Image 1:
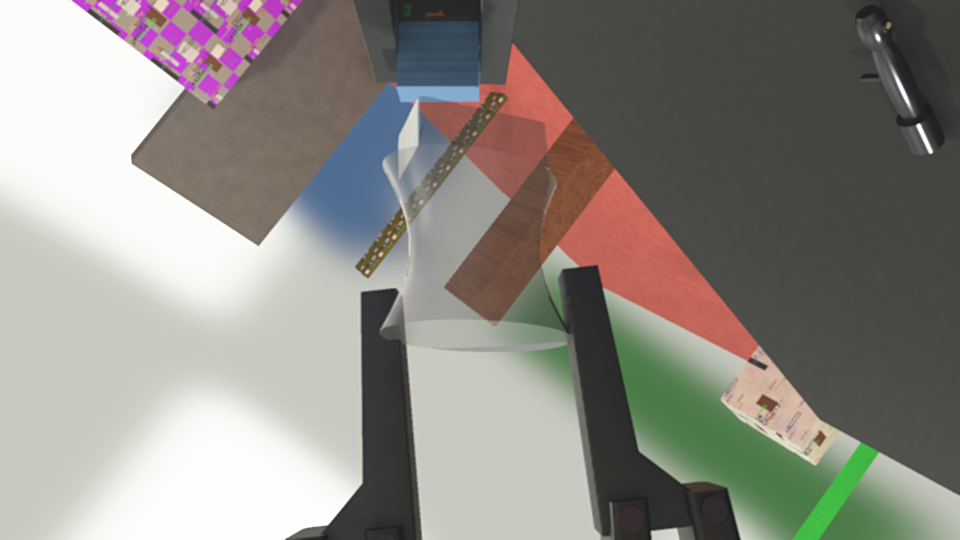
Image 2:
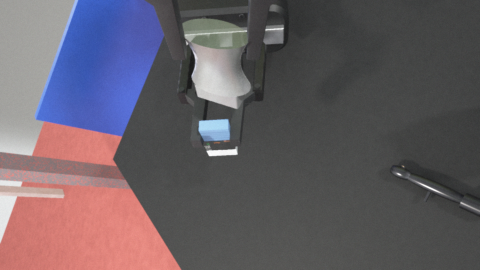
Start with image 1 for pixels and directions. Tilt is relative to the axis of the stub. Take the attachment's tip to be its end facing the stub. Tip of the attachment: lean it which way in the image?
Right
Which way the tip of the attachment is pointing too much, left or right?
It points too much to the left.
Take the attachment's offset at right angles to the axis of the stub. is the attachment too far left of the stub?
no
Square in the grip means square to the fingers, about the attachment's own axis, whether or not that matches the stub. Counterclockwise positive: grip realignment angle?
+24.6°
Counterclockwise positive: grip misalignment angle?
-24.6°
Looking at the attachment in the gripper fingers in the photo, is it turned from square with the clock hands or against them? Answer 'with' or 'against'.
with
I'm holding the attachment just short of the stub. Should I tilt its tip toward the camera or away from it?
Toward the camera.
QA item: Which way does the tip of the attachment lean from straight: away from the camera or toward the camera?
The tip leans 8.5° away from the camera.
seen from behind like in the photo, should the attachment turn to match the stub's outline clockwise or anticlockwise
anticlockwise
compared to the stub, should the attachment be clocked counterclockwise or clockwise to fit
counterclockwise
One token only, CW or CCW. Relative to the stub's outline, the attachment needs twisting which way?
CCW
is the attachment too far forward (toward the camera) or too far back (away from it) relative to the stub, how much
too far forward, 14.7 mm
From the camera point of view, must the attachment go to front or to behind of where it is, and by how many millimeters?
To behind, 14.7 mm
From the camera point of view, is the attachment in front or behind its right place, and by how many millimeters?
In front, 14.7 mm
